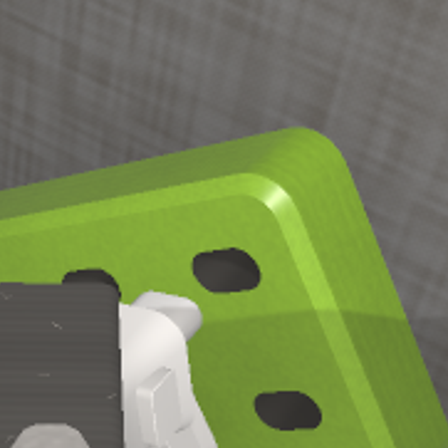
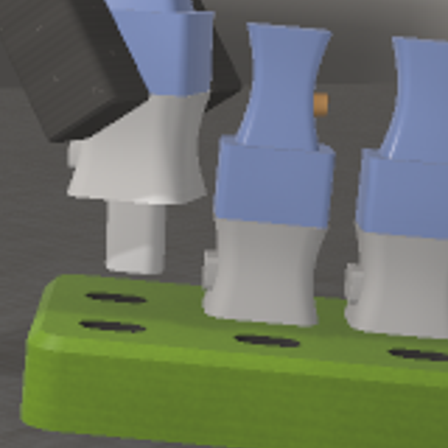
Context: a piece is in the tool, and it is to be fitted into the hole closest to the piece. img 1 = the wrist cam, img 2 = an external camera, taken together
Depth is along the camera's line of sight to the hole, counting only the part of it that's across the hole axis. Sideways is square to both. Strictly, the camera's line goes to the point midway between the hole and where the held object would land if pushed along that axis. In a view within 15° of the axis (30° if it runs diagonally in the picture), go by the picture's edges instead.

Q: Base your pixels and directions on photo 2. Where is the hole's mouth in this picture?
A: [112, 326]

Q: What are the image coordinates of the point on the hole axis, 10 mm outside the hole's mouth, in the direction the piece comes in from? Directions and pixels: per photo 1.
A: [174, 321]

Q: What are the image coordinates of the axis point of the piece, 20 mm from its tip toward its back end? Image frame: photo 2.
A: [140, 116]

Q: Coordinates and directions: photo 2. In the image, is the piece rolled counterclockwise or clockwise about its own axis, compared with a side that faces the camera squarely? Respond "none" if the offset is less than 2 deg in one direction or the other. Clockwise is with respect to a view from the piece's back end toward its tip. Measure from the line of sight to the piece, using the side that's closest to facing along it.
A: Clockwise

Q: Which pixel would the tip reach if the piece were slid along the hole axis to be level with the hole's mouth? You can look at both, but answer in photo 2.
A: [129, 328]

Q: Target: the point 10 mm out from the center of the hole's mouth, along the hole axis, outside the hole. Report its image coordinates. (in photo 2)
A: [119, 250]

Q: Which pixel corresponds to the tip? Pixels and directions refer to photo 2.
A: [134, 269]

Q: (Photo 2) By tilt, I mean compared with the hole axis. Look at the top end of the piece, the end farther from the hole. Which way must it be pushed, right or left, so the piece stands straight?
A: Right

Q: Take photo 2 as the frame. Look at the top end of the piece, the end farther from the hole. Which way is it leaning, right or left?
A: Left

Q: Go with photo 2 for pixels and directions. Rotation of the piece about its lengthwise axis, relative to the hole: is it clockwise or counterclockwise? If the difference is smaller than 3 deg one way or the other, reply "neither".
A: Clockwise

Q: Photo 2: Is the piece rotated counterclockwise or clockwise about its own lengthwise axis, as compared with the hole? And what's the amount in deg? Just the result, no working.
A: 20 deg clockwise

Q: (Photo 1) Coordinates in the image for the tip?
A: [171, 310]

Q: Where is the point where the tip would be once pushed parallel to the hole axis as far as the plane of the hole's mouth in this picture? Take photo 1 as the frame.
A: [209, 272]

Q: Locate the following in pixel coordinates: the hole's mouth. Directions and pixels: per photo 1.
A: [225, 271]

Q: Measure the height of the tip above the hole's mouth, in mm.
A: 7.7

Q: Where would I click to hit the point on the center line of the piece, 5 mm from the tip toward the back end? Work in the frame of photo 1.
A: [146, 335]

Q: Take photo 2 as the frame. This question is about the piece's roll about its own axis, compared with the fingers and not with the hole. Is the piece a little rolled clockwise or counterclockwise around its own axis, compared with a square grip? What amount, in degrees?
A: 12 deg counterclockwise
